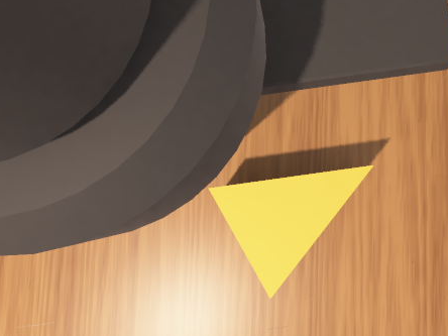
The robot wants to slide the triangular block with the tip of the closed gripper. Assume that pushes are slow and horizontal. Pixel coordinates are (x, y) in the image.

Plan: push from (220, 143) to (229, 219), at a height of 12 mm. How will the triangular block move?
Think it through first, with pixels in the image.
In the image, it goes mostly down.
The center of mass is at (285, 214).
The push's line passes left of the center of mass.
Pushing down, left of the center of mass, turns it counterclockwise.
Answer: It slides, and turns counterclockwise by about 25° (seen from above).
